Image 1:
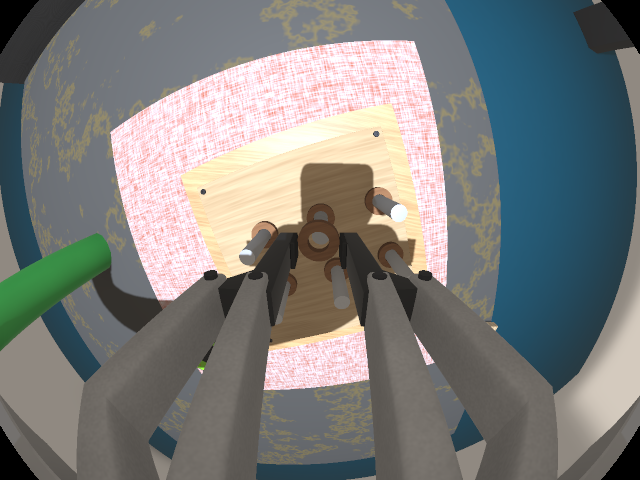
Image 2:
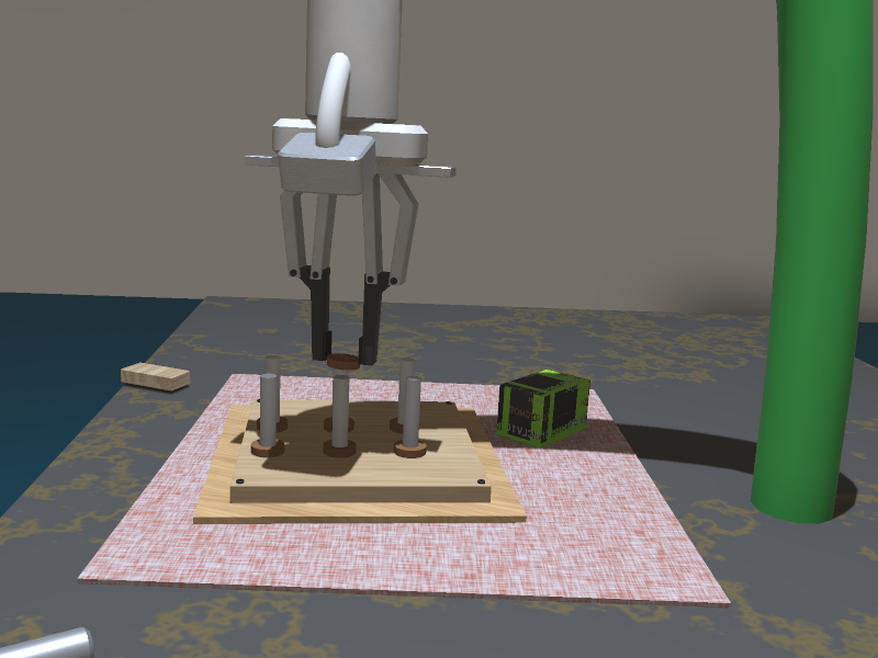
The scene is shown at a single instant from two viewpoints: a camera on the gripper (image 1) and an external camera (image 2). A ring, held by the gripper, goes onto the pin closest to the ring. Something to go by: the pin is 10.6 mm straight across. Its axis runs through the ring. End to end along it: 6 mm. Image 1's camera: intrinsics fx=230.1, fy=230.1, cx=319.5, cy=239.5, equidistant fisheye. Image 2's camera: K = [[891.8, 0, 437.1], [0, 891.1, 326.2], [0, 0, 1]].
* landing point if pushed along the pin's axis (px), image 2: [342, 377]
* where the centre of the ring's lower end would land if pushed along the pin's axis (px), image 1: [319, 234]
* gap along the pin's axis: 8 mm
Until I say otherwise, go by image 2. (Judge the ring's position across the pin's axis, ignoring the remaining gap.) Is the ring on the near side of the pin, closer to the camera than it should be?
Yes
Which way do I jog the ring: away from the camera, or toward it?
away
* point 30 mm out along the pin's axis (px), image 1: [321, 254]
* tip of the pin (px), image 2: [341, 377]
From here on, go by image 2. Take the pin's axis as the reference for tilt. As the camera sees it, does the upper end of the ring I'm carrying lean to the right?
Yes
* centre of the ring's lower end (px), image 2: [343, 365]
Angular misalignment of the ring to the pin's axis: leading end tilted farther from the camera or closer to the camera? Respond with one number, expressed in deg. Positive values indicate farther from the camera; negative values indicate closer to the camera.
-1
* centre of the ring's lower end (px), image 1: [319, 238]
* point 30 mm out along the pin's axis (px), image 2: [342, 333]
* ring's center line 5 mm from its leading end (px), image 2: [344, 358]
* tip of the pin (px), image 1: [321, 235]
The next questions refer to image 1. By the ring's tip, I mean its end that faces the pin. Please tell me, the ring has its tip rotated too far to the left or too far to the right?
Too far to the right.
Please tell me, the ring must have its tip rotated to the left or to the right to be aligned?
To the left.
